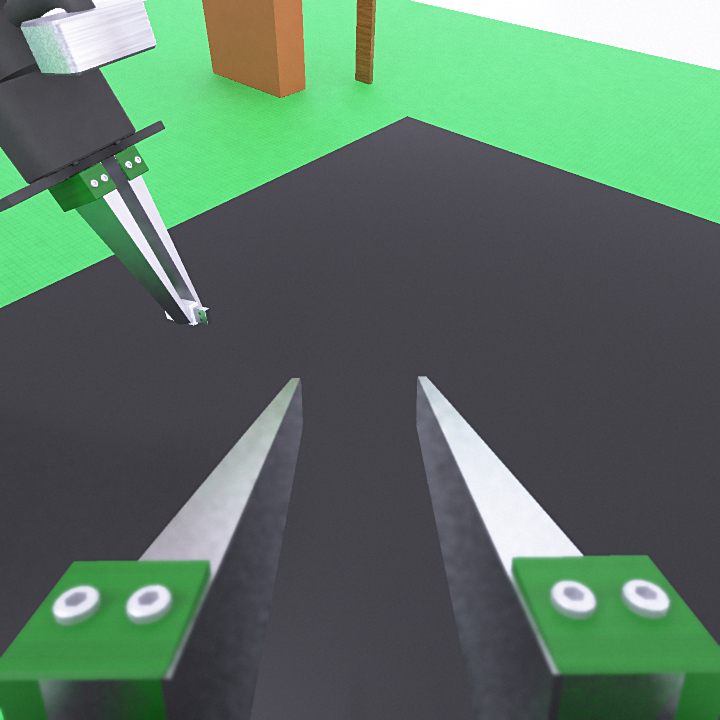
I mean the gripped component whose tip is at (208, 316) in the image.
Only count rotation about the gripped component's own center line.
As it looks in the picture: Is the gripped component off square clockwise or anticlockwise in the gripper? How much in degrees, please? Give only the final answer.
clockwise, 9°
